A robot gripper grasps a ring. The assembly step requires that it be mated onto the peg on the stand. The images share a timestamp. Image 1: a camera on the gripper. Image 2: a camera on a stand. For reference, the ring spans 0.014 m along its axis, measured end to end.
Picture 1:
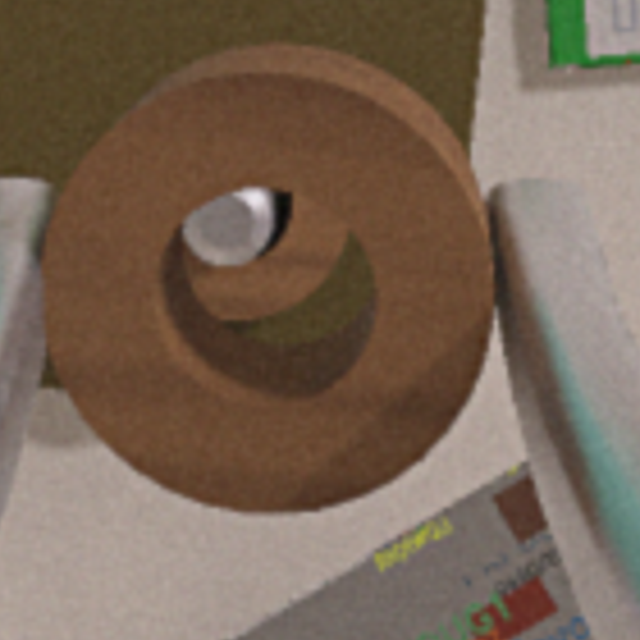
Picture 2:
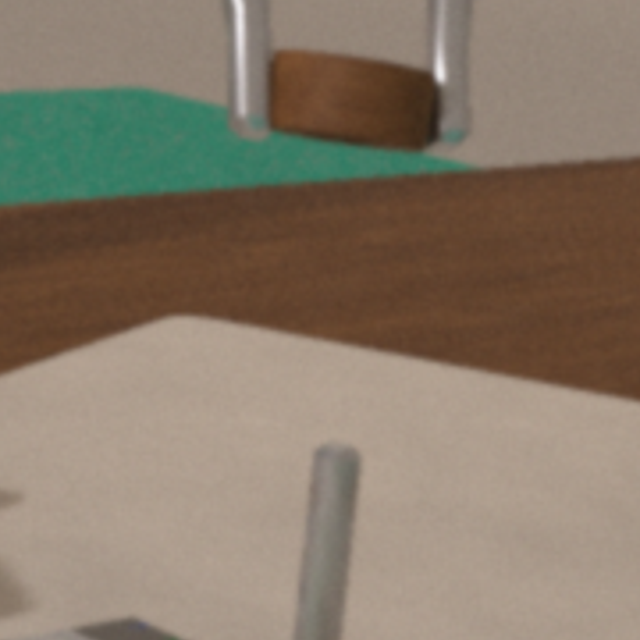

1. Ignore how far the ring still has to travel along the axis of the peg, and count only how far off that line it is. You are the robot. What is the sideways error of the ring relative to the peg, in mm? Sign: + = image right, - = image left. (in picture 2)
-5 mm
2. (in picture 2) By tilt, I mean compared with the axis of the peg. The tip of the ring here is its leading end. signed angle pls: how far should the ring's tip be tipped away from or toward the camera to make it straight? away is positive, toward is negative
+11.8°
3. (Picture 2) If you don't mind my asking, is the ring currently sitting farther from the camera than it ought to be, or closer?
closer
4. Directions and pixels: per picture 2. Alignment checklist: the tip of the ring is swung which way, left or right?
left
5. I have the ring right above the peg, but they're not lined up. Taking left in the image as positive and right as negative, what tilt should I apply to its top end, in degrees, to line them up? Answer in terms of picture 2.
2.1°
